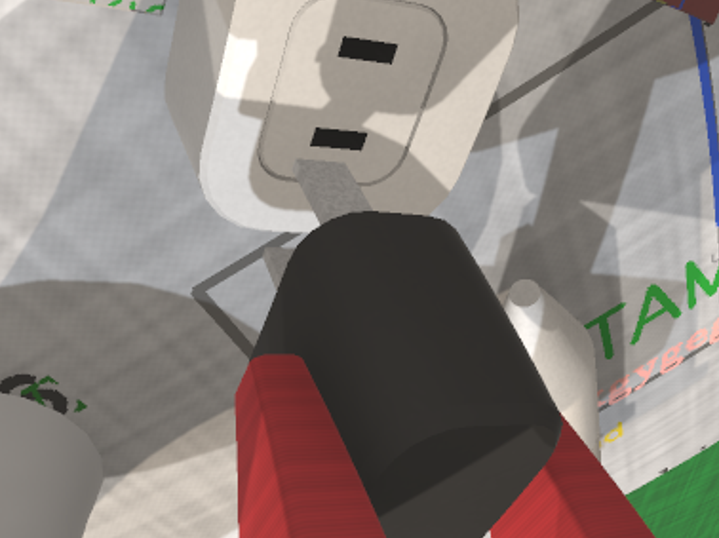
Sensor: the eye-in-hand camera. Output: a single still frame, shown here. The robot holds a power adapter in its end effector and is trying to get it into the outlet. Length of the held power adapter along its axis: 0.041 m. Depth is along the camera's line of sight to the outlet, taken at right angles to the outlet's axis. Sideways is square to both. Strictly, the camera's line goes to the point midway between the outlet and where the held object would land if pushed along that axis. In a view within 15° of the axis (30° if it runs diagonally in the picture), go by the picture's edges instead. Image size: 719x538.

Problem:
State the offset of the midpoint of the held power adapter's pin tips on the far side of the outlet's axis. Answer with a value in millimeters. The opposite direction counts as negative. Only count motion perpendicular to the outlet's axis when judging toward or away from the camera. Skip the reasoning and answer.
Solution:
2
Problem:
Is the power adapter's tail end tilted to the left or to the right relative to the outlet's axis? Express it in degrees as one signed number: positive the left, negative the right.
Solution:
0
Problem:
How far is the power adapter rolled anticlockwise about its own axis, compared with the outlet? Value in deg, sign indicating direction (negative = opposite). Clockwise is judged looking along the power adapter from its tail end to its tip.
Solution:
0
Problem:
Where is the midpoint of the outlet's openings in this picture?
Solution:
[353, 96]
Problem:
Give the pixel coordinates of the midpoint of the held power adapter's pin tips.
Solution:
[301, 208]
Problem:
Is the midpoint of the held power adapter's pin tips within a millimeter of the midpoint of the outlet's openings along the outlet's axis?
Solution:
No
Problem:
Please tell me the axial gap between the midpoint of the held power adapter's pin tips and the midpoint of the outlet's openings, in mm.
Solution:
10
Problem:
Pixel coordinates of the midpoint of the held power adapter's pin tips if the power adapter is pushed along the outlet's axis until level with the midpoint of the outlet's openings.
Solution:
[275, 157]
